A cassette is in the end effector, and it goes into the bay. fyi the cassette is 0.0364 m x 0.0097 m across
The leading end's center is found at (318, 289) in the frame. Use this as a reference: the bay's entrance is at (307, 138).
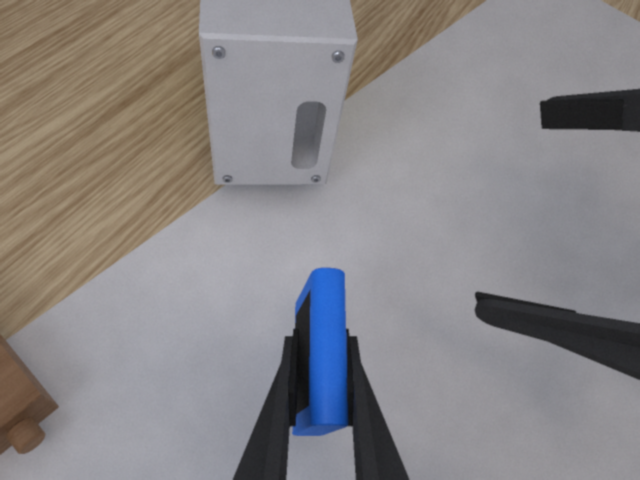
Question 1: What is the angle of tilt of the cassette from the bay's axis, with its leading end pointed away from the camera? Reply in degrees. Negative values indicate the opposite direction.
-4
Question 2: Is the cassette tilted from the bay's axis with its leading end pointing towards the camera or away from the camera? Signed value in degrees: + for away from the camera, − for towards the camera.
-4
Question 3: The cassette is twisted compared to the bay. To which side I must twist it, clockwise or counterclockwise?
Counterclockwise
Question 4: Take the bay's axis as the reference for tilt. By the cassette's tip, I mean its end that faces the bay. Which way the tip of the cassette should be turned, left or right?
It should be turned to the left.
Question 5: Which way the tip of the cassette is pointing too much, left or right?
It points too much to the right.
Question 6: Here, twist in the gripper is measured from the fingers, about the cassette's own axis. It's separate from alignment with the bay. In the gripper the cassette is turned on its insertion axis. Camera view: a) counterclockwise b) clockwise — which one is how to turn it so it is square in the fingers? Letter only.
a
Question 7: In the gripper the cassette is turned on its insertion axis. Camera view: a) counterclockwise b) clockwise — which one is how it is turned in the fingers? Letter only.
b
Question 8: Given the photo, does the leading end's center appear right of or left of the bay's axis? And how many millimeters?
1.8 mm left
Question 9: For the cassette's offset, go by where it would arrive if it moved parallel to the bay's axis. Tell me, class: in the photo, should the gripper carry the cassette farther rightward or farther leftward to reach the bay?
It should carry it farther rightward.
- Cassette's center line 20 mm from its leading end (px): (317, 353)
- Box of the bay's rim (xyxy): [291, 101, 326, 169]
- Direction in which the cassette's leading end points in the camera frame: [0.00, -0.90, 0.44]
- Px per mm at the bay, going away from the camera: 1.8
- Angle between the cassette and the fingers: 38°
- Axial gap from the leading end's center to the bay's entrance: 63.0 mm
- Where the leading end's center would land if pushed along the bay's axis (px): (302, 136)
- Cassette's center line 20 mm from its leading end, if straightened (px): (324, 351)
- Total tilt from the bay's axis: 7°
